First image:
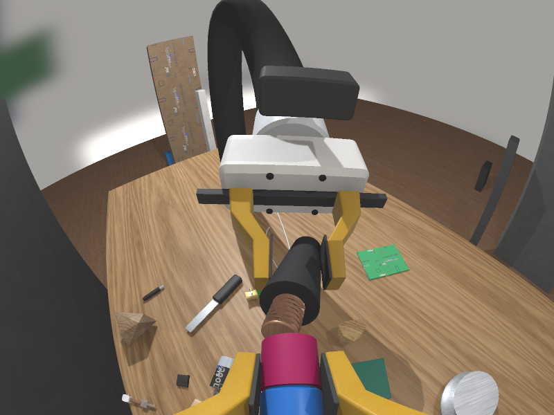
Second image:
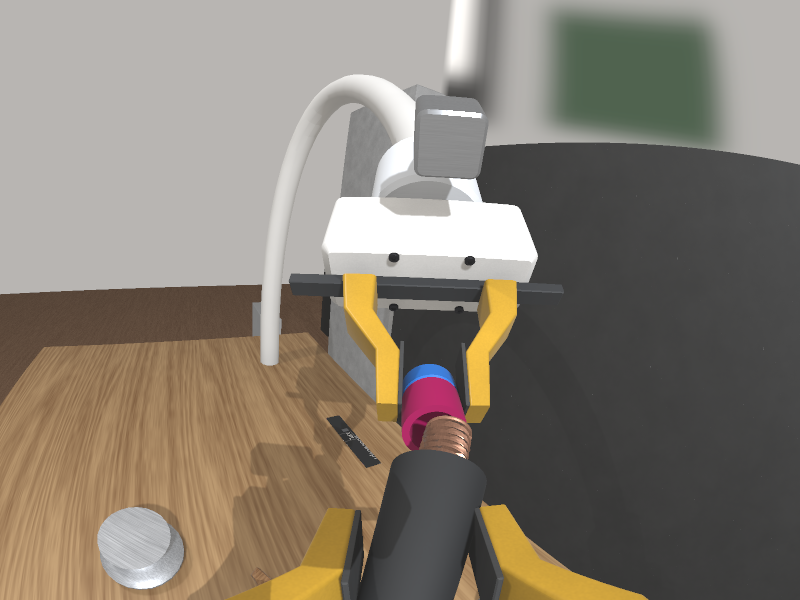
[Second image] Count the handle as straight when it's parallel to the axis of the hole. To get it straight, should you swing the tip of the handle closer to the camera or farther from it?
farther
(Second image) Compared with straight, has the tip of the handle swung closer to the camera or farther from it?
closer
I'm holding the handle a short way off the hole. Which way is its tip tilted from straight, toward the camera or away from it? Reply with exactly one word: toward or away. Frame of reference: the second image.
toward
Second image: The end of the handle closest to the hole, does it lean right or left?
It leans right.
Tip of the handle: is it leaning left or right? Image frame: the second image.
Right.
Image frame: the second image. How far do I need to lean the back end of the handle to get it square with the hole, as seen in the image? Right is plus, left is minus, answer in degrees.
18°
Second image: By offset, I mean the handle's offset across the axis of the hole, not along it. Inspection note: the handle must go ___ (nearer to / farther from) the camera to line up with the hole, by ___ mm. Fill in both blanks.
Farther from, 2 mm
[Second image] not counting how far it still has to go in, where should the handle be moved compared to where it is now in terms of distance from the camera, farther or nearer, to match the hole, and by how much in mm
farther, 2 mm
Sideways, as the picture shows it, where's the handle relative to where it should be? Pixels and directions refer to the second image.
Too far right
